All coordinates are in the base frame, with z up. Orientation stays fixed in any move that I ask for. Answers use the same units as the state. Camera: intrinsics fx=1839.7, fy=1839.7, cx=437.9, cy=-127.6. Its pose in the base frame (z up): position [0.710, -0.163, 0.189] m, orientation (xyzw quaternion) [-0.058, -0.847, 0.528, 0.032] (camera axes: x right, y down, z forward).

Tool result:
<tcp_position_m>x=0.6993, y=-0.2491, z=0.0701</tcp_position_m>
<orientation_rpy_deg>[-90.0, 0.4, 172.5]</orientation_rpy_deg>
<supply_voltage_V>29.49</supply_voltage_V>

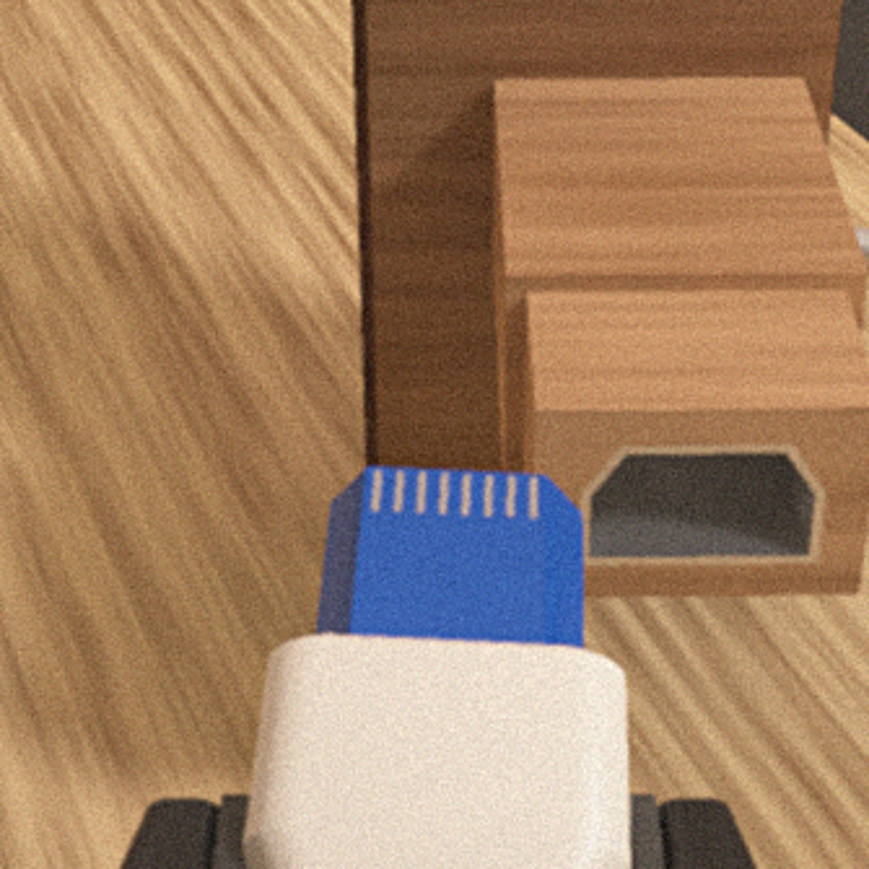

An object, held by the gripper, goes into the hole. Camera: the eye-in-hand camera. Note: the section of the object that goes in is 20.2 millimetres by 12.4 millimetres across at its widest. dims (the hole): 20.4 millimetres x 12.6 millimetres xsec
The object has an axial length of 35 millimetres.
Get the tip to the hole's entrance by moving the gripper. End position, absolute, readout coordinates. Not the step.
x=0.6752, y=-0.2605, z=0.0563

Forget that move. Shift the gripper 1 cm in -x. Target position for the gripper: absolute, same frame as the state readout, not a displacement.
x=0.6893, y=-0.2491, z=0.0701

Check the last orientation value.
[-90.0, 0.4, 172.5]
